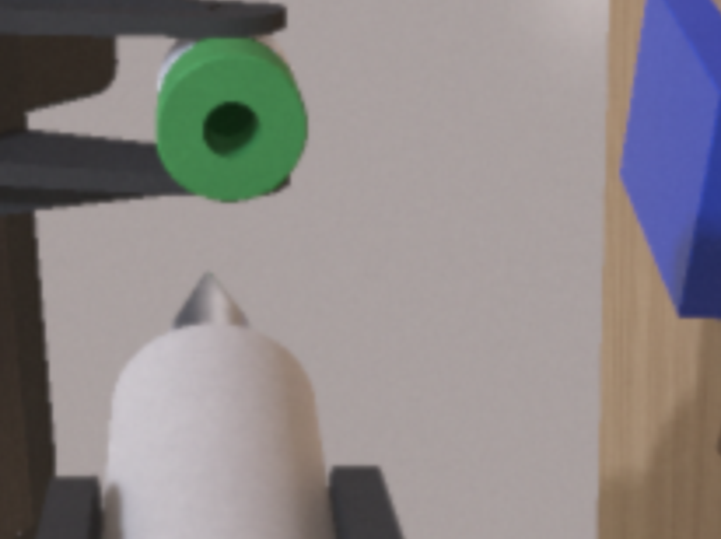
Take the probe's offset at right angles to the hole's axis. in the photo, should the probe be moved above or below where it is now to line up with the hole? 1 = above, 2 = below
2

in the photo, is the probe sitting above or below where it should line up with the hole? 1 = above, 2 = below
1

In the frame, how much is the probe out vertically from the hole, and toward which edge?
2.6 mm, toward the top edge

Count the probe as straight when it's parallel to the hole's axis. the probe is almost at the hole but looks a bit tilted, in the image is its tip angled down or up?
its tip is angled up.

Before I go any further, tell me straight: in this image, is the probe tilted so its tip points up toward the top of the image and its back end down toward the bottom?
Yes

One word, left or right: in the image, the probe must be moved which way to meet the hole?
right
